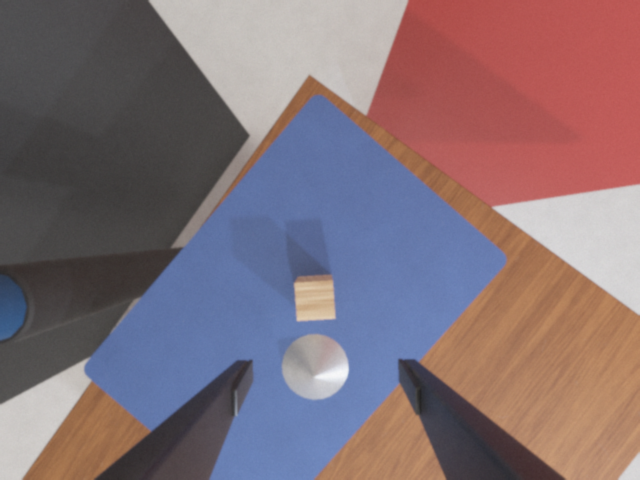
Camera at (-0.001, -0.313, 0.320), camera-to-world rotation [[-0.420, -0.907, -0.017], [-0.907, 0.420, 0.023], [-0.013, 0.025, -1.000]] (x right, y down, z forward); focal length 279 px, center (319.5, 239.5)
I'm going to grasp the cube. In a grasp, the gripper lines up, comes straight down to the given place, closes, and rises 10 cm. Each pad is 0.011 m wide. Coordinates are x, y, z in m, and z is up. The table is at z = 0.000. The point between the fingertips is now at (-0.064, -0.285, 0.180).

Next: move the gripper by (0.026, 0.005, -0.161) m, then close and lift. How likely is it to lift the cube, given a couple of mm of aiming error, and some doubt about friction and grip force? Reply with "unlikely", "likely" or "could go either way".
could go either way
